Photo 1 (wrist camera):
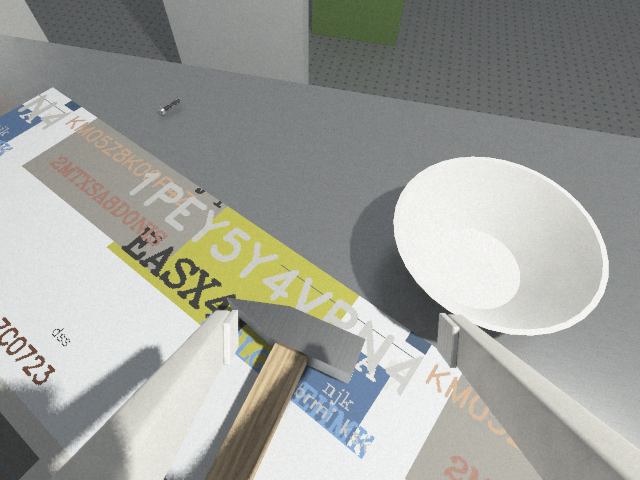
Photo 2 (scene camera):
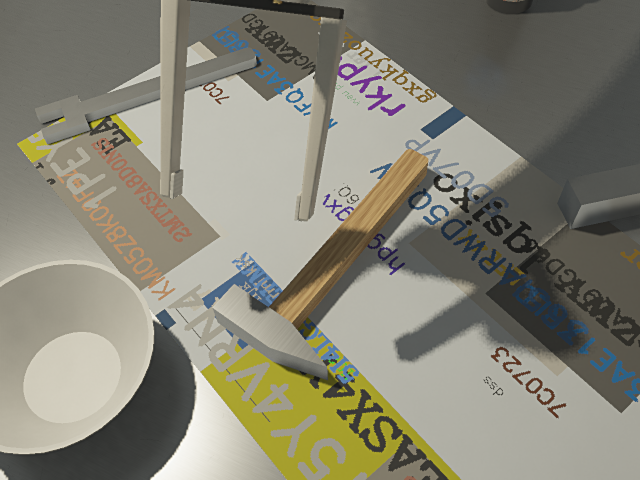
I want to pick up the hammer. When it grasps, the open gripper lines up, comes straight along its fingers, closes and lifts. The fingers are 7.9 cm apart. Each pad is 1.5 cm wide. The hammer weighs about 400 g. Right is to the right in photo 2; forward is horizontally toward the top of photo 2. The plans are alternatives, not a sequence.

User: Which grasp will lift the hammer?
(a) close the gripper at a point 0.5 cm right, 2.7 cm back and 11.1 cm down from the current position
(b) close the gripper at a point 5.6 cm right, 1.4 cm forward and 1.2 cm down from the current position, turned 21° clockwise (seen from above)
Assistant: (a)

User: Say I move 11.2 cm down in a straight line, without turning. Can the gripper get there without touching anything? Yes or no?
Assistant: No

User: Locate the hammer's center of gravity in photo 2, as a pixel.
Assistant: [276, 318]

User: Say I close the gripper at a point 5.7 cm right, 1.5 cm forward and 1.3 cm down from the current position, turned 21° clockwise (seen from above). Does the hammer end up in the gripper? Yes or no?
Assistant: No

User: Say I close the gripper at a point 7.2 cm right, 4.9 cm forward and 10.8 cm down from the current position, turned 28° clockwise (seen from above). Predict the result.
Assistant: It swings in the fingers, since they grip too far from its center of mass.

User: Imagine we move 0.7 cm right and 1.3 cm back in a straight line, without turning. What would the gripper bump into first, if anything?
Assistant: Nothing
